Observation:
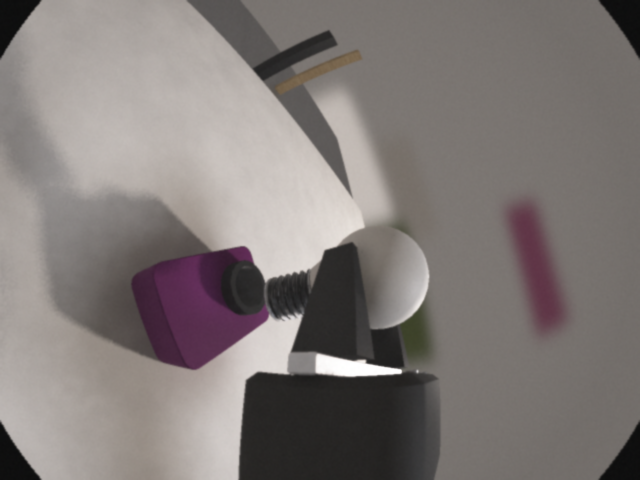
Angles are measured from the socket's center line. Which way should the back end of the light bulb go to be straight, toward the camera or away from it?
Toward the camera, by 9°.
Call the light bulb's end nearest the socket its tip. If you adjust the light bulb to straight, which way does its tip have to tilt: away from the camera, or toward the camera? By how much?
Away from the camera, 9 degrees
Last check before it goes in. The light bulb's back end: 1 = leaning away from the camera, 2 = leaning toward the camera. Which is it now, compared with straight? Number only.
1
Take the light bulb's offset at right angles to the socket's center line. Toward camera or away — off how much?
6.0 mm toward the camera.
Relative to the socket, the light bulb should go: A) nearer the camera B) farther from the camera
B
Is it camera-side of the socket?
Yes.
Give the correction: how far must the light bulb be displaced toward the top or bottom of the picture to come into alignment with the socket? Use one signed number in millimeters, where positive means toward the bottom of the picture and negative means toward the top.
-10.2 mm
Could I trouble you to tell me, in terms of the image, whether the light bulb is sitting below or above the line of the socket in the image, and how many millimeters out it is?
Below, 10.2 mm
